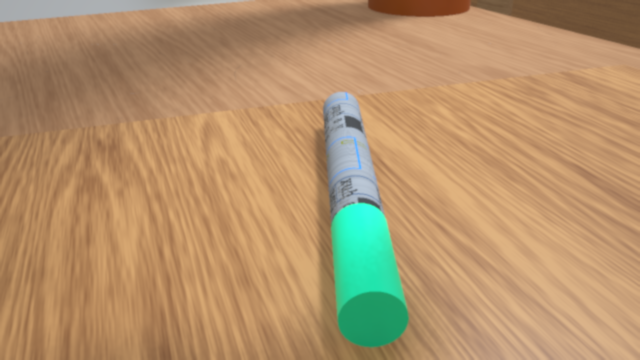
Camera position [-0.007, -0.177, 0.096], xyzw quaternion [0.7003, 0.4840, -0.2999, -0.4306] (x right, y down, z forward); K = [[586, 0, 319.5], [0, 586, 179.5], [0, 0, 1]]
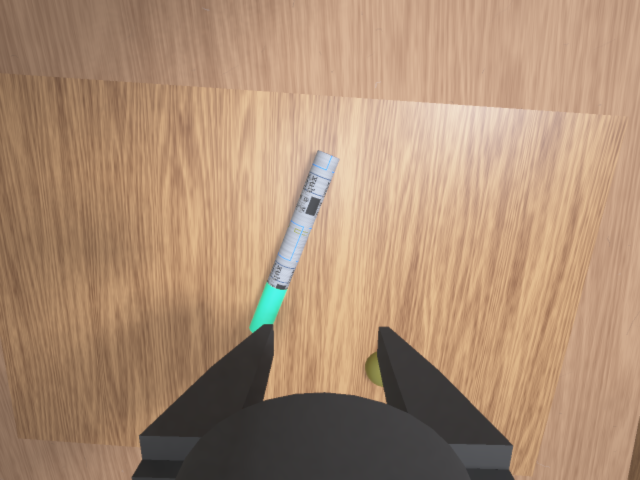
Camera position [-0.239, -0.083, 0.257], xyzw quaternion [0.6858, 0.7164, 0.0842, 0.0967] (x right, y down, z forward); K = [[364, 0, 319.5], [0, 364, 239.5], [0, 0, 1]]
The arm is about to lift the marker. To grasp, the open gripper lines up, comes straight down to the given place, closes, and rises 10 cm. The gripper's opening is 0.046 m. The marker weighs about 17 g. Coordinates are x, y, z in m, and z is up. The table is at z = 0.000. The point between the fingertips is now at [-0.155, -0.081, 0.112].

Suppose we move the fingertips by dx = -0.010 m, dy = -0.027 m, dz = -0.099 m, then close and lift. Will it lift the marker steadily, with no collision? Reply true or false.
false
